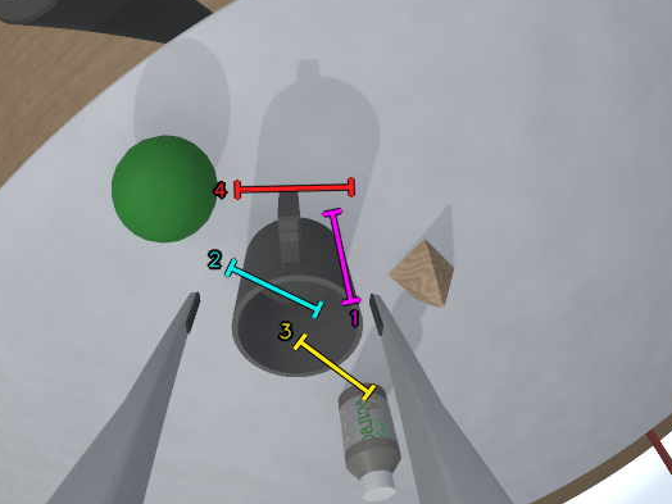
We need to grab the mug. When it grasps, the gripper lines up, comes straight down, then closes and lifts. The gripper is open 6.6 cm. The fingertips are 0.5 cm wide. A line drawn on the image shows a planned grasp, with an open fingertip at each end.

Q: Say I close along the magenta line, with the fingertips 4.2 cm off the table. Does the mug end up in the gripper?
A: No.
